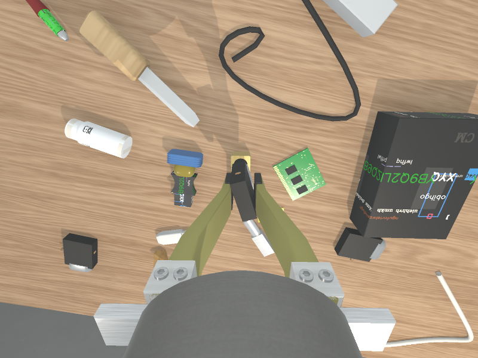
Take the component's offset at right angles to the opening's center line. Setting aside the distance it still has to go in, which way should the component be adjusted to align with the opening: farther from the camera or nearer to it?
Farther
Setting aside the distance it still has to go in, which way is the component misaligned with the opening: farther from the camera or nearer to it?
Nearer
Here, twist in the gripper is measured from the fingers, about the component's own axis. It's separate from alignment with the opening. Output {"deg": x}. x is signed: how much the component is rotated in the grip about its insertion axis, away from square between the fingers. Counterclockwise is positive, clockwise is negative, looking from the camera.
{"deg": 16}
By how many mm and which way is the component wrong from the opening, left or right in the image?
3.3 mm right
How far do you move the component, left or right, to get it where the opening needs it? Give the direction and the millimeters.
3.3 mm left
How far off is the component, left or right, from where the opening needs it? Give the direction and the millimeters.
3.3 mm right
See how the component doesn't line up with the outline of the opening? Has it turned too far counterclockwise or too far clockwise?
counterclockwise
